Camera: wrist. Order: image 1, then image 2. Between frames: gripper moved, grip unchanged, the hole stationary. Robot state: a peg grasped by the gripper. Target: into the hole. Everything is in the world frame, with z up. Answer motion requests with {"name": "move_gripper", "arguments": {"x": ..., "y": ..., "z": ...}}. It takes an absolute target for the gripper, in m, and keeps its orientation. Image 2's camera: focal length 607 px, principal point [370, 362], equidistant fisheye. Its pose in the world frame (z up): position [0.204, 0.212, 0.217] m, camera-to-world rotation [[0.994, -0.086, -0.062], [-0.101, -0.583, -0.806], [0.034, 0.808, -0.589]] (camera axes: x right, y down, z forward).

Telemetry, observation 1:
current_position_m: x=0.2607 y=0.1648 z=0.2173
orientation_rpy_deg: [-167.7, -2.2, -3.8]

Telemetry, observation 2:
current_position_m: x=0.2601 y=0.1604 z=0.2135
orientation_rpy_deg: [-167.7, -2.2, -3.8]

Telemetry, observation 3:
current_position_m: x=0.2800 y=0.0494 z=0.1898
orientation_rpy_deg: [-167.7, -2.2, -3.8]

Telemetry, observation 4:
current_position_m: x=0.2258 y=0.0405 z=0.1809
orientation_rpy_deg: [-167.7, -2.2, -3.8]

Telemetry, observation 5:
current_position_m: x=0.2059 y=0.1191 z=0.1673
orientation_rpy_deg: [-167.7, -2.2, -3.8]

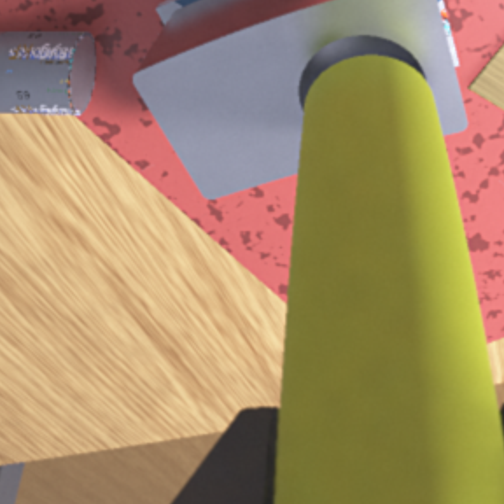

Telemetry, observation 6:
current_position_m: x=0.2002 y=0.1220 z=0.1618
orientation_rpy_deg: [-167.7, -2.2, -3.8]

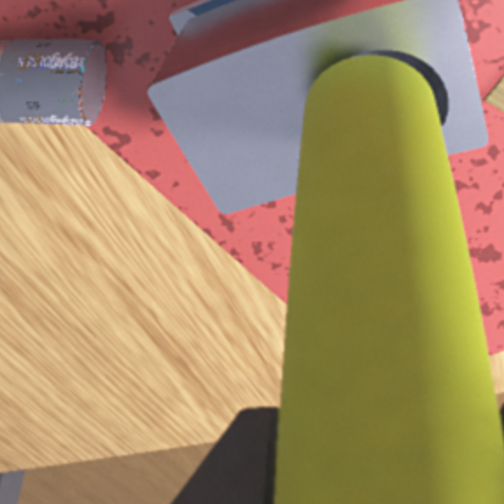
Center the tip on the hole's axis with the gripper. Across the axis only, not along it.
{"name": "move_gripper", "arguments": {"x": 0.2044, "y": 0.1217, "z": 0.1618}}
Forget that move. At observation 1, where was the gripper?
x=0.2607 y=0.1648 z=0.2173
